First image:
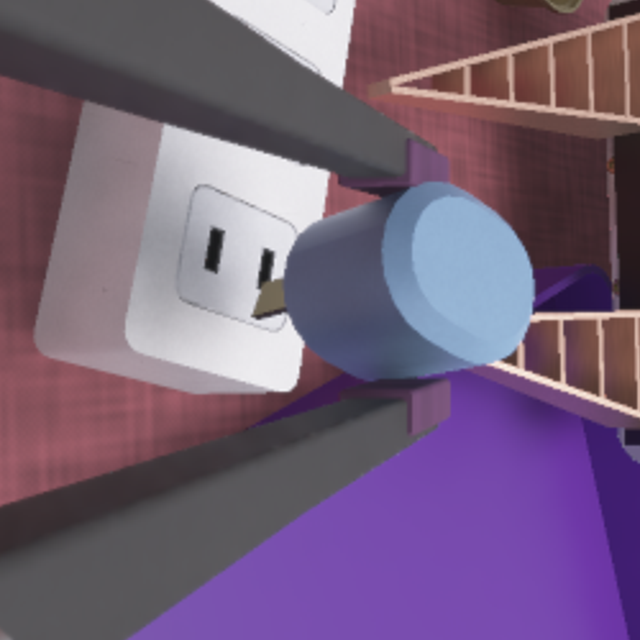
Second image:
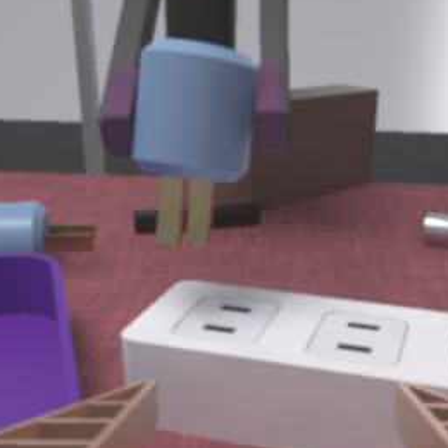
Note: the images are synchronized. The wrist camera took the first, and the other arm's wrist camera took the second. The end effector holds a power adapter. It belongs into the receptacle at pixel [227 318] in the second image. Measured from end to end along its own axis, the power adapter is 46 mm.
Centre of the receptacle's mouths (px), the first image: (240, 260)
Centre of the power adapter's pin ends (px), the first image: (290, 318)
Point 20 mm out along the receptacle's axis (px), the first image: (323, 251)
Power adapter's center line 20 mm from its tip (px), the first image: (362, 299)
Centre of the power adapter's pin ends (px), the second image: (183, 246)
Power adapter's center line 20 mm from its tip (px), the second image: (191, 164)
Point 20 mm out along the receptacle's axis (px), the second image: (227, 242)
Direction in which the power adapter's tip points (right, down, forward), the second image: [-0.14, 0.96, 0.24]
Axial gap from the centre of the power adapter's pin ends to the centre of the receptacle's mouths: 1.7 cm
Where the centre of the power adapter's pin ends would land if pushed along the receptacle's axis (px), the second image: (185, 308)
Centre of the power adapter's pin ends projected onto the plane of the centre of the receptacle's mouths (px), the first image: (219, 323)

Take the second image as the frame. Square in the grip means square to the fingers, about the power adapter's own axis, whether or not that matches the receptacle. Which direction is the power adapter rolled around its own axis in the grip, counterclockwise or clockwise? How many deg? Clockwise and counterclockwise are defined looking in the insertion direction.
27 degrees clockwise

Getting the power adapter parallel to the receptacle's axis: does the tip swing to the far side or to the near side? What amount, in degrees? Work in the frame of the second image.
11 degrees to the far side

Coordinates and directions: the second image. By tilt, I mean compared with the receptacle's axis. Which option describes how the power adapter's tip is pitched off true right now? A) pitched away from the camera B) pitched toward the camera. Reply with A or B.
B

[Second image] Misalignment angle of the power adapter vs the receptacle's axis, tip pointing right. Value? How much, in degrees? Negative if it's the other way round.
-7

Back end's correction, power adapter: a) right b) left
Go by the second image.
b

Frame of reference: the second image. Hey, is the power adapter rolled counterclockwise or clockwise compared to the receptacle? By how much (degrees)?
13 degrees clockwise

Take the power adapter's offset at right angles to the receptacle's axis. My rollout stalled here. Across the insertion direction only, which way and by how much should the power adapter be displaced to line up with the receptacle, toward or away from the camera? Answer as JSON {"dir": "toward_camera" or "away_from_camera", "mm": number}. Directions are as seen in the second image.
{"dir": "toward_camera", "mm": 7}
